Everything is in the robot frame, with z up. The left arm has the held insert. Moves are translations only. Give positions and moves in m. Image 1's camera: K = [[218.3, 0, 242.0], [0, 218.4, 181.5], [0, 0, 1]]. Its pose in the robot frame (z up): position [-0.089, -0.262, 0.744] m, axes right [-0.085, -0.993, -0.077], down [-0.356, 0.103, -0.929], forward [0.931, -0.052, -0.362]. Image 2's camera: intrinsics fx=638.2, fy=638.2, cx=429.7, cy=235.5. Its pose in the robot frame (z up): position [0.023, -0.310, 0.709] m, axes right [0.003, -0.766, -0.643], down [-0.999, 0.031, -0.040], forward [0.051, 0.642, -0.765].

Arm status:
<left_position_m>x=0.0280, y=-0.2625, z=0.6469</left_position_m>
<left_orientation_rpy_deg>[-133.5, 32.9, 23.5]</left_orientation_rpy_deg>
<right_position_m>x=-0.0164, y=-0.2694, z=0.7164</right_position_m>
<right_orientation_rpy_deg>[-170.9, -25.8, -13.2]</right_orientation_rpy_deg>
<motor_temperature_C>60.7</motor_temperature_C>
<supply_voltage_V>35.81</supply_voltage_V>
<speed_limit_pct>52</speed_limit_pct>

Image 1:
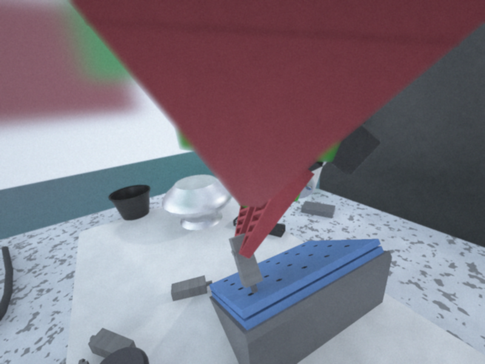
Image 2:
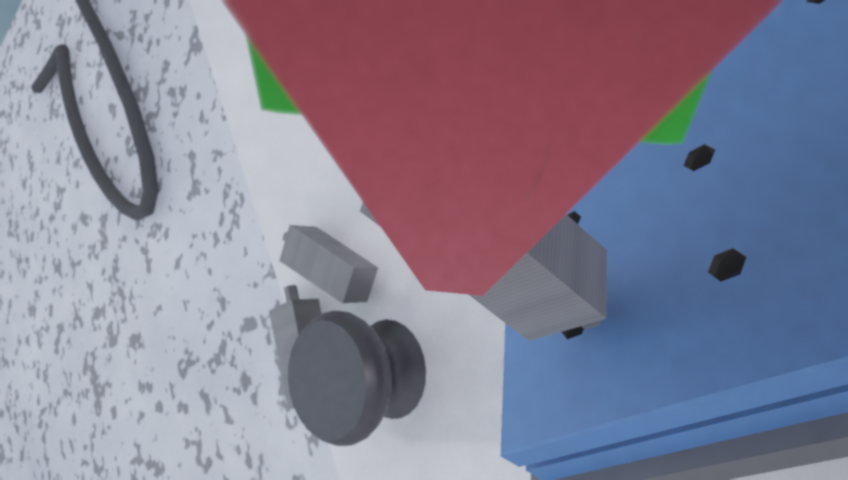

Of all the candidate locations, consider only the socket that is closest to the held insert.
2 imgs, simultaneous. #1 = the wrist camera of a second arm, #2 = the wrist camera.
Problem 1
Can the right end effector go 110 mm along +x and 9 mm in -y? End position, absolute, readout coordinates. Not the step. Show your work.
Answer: Now at x=-0.0164, y=-0.2694, z=0.7164
Move by x=0.1100, y=-0.0090, z=0.0000
x: -0.0164 + 0.1100 = 0.0936
y: -0.2694 - 0.0090 = -0.2784
z: 0.7164 + 0.0000 = 0.7164
Final answer: x=0.0936, y=-0.2784, z=0.7164

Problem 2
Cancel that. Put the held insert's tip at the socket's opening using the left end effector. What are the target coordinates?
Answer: x=0.0267, y=-0.2595, z=0.6467
